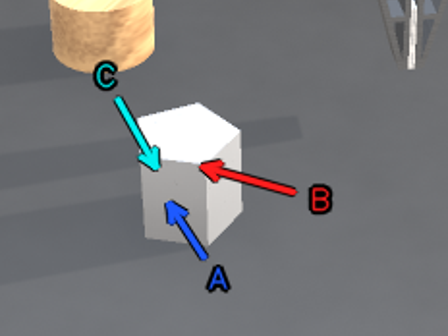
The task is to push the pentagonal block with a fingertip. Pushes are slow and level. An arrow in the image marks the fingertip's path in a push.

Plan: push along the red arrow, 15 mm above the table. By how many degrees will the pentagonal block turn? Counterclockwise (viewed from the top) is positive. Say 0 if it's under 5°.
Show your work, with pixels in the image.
The push goes from (293, 192) to (203, 167).
In the image, it goes mostly left.
The center of mass is at (186, 175). Projected to the push's height, it's at (186, 185).
The push's line passes above the center of mass.
Pushing left, above the center of mass, turns it counterclockwise.
Answer: 48
